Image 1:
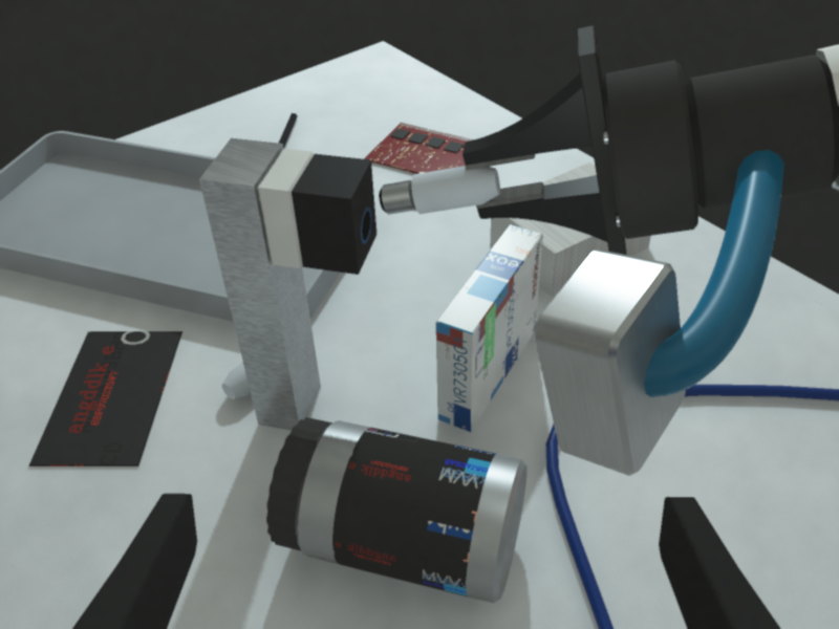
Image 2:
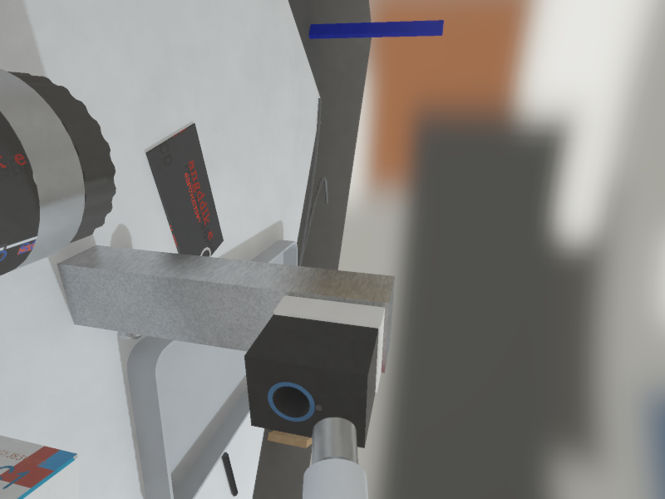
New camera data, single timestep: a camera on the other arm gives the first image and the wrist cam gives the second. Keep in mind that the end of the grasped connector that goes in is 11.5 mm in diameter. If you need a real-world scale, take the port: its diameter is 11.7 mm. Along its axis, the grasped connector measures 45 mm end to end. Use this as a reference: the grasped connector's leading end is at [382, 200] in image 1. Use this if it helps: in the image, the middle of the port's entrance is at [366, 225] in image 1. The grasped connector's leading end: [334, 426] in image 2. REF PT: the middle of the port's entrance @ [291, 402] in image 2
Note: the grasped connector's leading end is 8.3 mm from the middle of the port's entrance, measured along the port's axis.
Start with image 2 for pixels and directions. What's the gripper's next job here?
Tilt the grasped connector's back end 15.3° left and 2.8° closer to the camera, pivoting on its tip. Shift the grasped connector 14 mm left and 7 mm farther from the camera. Then slide it straight in.
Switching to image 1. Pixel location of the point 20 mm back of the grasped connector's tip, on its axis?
[432, 191]
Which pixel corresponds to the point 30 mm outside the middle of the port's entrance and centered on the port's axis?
[440, 234]
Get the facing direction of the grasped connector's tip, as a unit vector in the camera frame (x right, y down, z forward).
[-0.96, 0.12, 0.27]
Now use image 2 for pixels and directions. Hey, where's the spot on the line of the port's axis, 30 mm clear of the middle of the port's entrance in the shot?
[248, 495]
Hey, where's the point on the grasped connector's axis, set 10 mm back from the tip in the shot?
[334, 461]
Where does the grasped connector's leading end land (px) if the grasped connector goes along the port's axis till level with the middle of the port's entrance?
[340, 403]
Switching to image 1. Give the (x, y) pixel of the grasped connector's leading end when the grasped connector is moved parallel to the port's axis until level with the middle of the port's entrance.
[361, 197]
